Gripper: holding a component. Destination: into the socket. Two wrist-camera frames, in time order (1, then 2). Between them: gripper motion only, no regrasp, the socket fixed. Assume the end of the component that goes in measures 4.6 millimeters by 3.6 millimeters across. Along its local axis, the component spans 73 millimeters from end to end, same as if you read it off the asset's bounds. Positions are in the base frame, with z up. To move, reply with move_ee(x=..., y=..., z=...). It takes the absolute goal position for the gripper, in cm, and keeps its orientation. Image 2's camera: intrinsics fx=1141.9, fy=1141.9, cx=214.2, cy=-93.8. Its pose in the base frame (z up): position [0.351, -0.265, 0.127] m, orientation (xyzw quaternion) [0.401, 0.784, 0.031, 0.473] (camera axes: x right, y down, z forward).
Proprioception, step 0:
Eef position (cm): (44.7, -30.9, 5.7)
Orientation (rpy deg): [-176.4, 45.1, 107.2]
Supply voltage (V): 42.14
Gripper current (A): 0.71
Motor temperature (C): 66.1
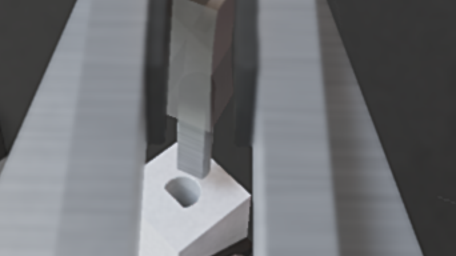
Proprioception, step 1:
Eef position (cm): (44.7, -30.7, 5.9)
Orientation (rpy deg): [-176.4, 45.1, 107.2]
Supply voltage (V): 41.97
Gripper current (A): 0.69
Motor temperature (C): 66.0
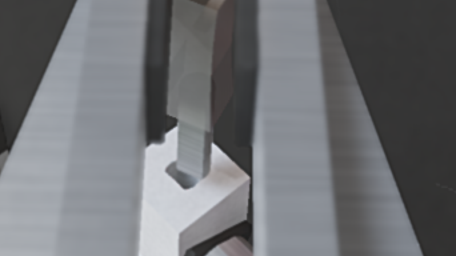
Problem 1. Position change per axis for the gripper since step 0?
(0.0, 0.2, 0.2)
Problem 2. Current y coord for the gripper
-30.7 cm
